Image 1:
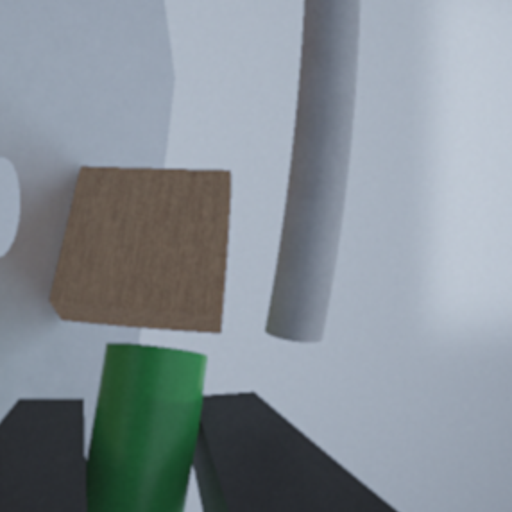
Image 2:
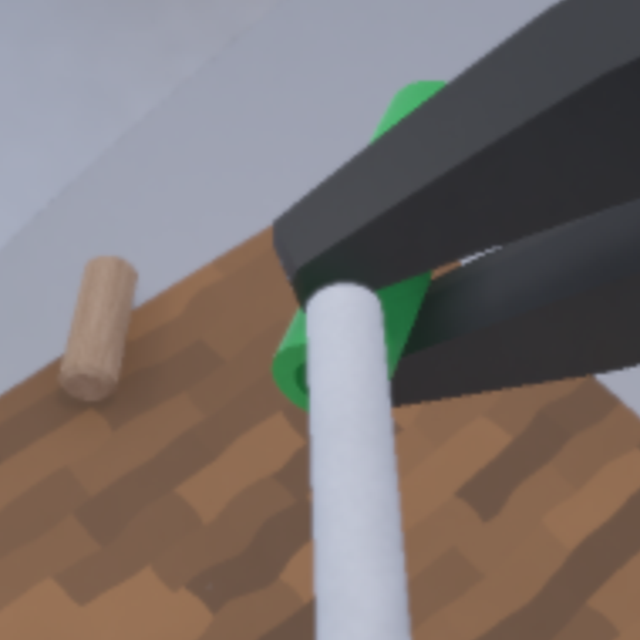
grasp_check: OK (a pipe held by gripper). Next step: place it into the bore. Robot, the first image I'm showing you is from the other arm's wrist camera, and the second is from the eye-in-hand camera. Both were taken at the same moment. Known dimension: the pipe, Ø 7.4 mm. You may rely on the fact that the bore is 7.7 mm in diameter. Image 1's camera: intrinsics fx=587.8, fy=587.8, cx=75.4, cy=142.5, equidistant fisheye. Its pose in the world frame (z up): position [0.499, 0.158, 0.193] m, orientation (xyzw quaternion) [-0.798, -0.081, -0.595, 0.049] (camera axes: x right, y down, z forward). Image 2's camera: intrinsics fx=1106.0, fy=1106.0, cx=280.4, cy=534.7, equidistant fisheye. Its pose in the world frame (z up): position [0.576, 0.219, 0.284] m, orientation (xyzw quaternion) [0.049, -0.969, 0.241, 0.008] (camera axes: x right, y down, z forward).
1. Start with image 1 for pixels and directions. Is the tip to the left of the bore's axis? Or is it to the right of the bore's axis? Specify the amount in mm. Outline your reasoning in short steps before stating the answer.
Tip at (293, 334), bore at (156, 351)
Gap along the axis ≈ 3.3 mm
Pushed straight in, it lands at (291, 361)
Its miss has a component of 135.2 px to the right
Scale that way ≈ 8.03 px/mm
Offset = 135.2 / 8.03 = 16.8 mm
So: Right, 16.8 mm
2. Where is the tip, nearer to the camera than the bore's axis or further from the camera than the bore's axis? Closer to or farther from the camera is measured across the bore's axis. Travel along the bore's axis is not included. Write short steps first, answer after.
Image 1: tip at (293, 334), bore at (156, 351)
Image 2: tip at (343, 311), bore at (325, 384)
Let g be the gap along the axis, d the offset away from image 1's camera, and s the offset to the right in image 1
s ≈ 16.8 mm
In image 1 it looks 3.6 mm out along the axis: 1.0 g - 0.09 d + 0.01 s = 3.6
In image 2 it looks -1.3 mm across the axis (right is positive): -0.98 d - 0.19 s = -1.3
Solving: g = 3.3 mm, d = -1.9 mm
So: Nearer
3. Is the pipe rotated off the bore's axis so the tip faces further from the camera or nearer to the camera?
Further
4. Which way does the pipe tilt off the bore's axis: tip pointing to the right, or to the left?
Left
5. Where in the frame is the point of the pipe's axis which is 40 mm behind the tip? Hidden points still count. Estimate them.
(331, 13)
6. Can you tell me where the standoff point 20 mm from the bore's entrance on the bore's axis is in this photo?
(175, 204)
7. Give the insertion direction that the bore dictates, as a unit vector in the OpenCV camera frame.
[-0.17, 0.90, -0.41]
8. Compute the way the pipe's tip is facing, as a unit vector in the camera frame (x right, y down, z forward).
[-0.14, 0.99, -0.05]
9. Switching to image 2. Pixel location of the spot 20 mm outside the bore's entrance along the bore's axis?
(261, 527)
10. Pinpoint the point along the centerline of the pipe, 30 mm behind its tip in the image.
(359, 571)
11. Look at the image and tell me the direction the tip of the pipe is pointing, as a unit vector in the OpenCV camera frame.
[-0.01, -0.83, 0.55]
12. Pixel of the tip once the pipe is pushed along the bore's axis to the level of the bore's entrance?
(354, 288)
